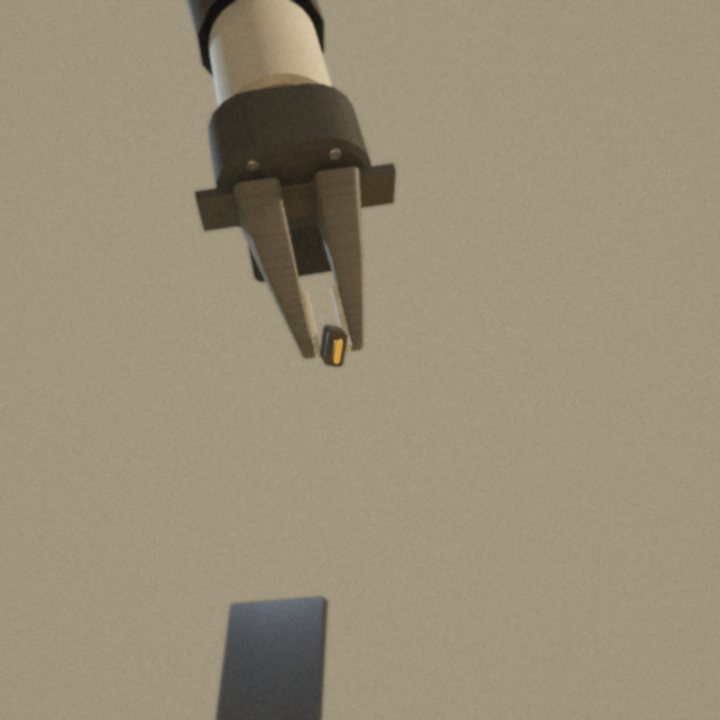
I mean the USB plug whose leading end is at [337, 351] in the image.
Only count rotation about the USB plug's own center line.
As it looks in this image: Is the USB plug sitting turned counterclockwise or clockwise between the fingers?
Clockwise

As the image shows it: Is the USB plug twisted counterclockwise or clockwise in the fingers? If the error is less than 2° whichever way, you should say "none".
Clockwise
